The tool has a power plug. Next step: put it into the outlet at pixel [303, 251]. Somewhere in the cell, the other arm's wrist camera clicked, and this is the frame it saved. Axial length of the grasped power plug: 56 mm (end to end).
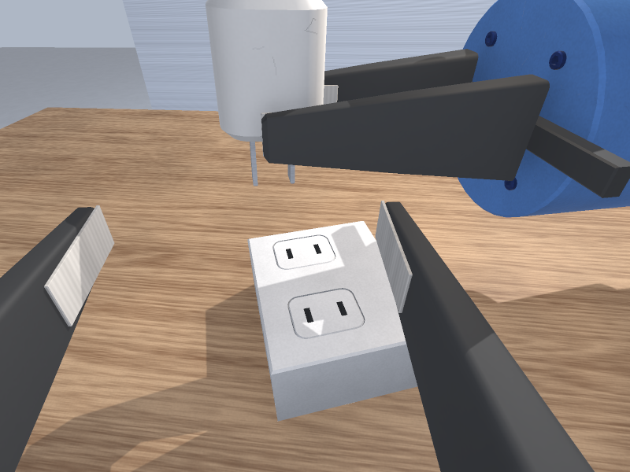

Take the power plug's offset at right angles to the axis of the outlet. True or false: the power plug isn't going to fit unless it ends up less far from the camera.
False

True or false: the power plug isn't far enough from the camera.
True

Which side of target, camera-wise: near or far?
Near.

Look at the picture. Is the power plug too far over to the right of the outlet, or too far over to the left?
left

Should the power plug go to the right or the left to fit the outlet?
It should go to the right.

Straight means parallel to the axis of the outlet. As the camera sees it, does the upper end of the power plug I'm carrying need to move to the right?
No
